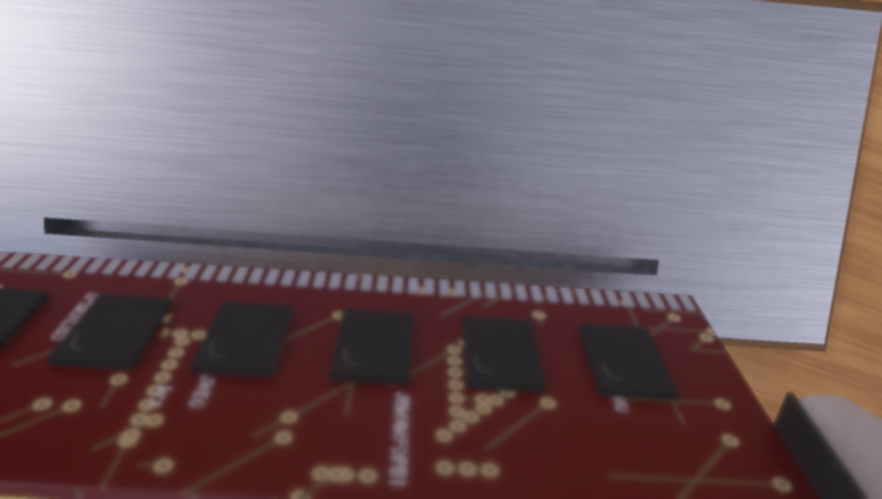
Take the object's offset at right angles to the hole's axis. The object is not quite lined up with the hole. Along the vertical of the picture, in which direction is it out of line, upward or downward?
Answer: Downward
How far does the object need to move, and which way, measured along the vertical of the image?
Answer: 1.9 mm toward the top
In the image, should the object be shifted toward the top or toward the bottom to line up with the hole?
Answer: Toward the top
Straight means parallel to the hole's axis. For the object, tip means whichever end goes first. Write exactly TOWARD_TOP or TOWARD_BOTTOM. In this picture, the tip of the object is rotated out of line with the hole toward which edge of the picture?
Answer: TOWARD_TOP
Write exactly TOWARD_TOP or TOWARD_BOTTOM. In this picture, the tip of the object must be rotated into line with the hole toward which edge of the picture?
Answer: TOWARD_BOTTOM
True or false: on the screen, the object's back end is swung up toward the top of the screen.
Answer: False
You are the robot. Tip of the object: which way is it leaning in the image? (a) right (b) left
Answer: a
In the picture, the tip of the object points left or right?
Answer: right
